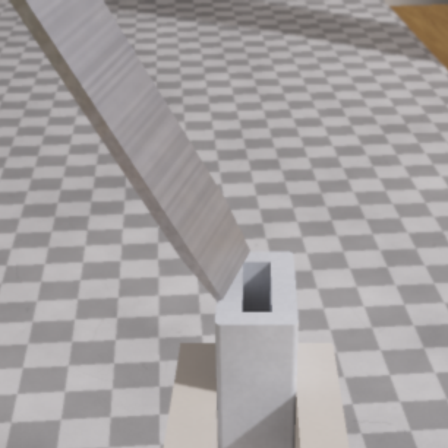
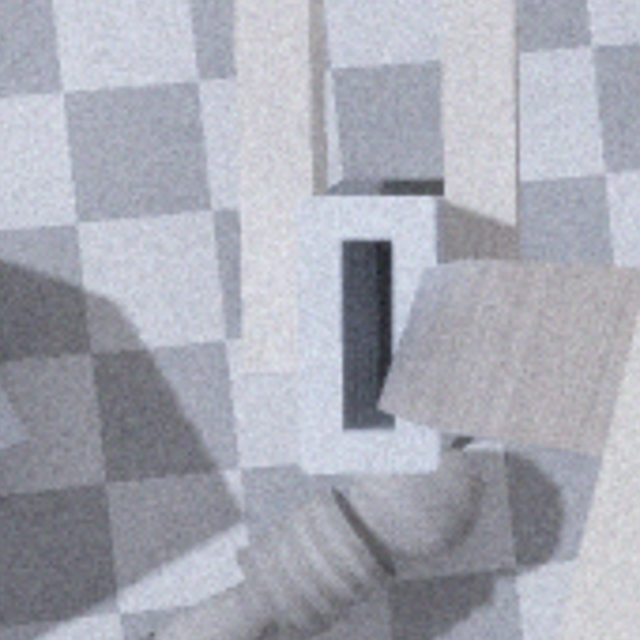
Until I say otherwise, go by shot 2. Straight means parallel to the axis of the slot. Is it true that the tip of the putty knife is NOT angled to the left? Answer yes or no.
no
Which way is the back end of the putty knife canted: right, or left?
It's canted right.
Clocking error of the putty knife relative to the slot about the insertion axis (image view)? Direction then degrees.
CW 20.7 deg
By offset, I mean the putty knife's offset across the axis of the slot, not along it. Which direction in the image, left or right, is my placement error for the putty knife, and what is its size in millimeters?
Right, 3.0 mm
